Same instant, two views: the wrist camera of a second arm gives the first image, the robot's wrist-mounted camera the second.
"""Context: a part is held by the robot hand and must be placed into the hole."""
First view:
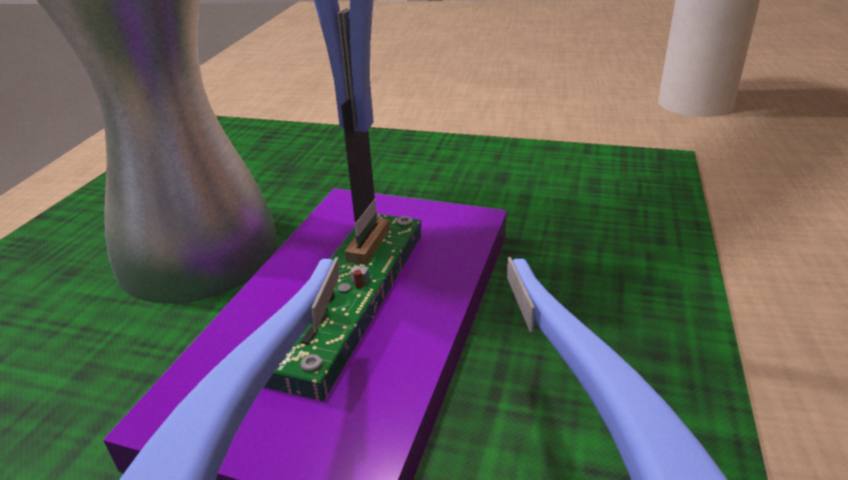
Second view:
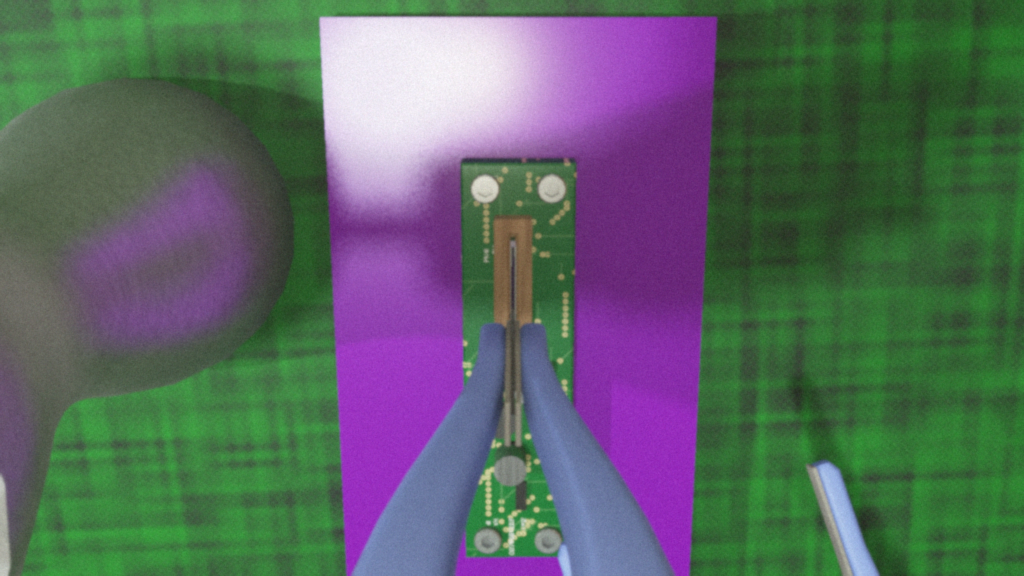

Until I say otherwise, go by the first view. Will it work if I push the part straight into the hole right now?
Yes. It's lined up and straight, so slide it straight in.
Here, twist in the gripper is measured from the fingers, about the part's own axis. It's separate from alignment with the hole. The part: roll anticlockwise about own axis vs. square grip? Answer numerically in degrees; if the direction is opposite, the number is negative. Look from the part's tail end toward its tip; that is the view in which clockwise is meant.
0
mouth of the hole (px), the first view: (367,234)
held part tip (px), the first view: (367,232)
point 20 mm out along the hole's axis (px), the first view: (363,190)
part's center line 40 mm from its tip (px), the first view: (357,138)
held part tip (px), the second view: (513,278)
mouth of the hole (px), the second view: (513,277)
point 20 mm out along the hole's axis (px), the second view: (513,301)
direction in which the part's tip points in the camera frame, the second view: [0.00, -0.26, 0.97]
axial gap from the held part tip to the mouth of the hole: 1.3 mm
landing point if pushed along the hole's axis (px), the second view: (513,277)
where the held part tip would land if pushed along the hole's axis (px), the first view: (367,234)
